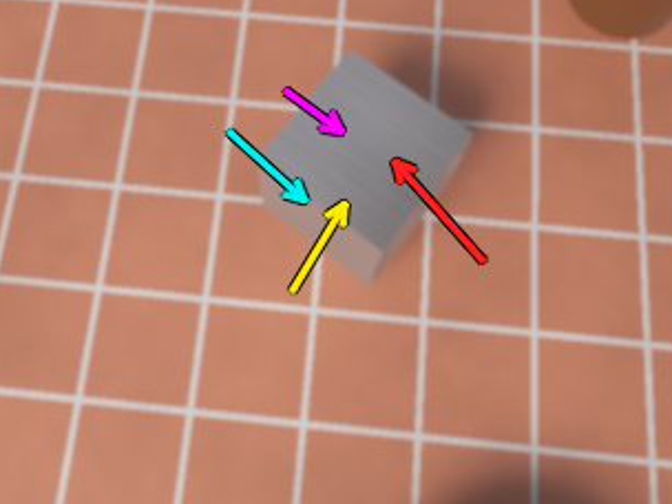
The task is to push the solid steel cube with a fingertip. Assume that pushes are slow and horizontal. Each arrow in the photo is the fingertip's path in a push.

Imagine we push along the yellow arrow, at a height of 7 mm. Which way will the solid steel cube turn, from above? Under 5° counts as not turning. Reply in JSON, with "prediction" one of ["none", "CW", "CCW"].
{"prediction": "none"}
